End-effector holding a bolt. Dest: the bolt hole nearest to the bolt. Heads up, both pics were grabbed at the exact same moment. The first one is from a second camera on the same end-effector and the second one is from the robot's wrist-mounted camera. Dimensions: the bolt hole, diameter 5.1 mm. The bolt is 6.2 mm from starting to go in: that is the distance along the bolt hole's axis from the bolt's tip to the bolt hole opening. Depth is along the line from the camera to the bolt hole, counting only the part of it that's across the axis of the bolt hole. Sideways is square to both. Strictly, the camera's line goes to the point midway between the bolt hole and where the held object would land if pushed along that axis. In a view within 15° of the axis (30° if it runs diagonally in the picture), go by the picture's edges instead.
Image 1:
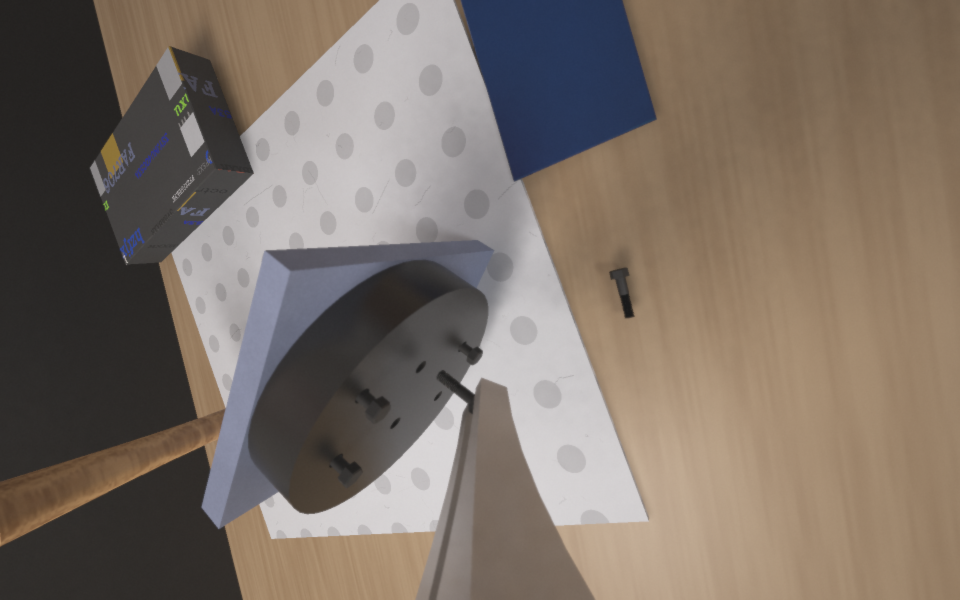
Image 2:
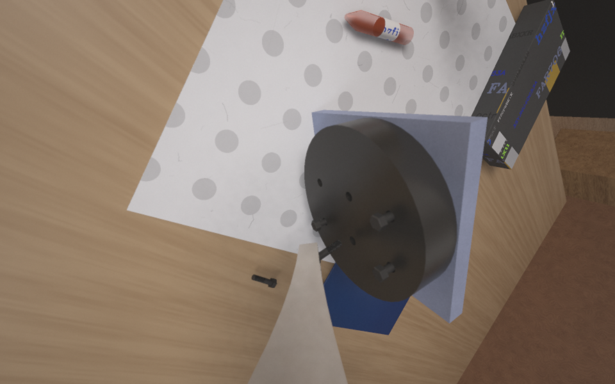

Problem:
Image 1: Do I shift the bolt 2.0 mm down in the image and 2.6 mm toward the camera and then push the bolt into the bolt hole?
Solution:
No. Swing the bolt's back end 8° away from the camera, pivoting on its tip. Then make that move, and guide it straight in.
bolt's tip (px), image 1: (440, 374)
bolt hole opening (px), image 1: (420, 367)
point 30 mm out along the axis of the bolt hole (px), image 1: (490, 422)
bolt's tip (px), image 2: (339, 242)
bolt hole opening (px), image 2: (352, 240)
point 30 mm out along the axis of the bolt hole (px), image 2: (304, 264)
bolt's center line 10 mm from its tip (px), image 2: (325, 252)
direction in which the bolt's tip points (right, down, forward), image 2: [0.78, -0.40, 0.48]
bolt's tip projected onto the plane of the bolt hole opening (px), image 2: (348, 238)
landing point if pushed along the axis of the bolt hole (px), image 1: (426, 364)
